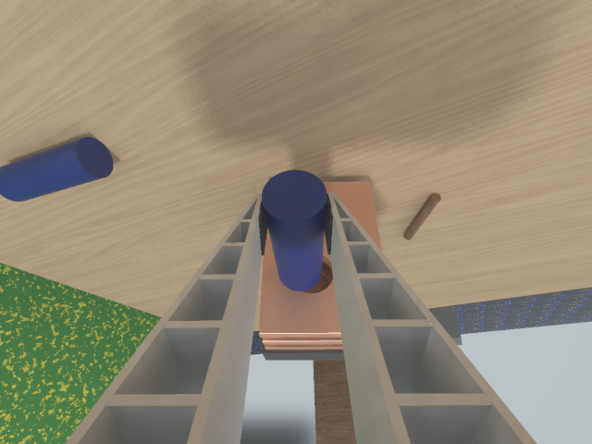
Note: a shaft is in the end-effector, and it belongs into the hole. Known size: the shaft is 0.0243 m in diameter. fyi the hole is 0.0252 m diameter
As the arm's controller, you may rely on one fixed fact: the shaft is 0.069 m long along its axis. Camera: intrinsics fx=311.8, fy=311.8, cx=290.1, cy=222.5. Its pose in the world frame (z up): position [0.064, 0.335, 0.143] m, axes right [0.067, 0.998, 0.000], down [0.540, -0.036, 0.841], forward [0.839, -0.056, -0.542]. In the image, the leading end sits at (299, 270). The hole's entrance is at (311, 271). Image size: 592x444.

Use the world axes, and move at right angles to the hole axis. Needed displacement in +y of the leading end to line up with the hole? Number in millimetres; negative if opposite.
6.2

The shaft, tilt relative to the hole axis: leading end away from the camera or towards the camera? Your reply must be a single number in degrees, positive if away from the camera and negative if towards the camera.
0

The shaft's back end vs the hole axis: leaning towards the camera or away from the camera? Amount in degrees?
0 deg

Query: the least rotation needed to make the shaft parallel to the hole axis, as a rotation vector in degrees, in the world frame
[0, 0, -2]

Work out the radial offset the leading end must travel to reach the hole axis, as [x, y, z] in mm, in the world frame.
[0.3, 6.2, 0.6]

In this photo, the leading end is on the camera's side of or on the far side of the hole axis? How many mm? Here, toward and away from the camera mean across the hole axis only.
Far side, 0.1 mm

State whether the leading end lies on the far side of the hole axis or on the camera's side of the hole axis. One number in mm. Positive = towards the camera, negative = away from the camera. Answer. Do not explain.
-0.1

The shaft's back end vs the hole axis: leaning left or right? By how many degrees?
Left, 2 deg

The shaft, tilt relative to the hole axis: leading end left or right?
Right

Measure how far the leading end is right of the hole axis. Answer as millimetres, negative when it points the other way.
-6.3

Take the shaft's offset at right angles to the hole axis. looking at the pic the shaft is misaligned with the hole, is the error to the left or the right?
to the left
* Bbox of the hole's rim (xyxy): [288, 251, 333, 293]
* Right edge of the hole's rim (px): (333, 273)
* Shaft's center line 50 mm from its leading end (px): (296, 221)
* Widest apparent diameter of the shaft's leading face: 44 px
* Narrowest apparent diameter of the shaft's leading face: 40 px
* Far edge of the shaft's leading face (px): (301, 251)
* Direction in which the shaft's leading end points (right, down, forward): [0.06, 0.54, 0.84]
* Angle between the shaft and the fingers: 64 deg
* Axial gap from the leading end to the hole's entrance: 0.6 mm
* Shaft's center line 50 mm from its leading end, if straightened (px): (300, 221)
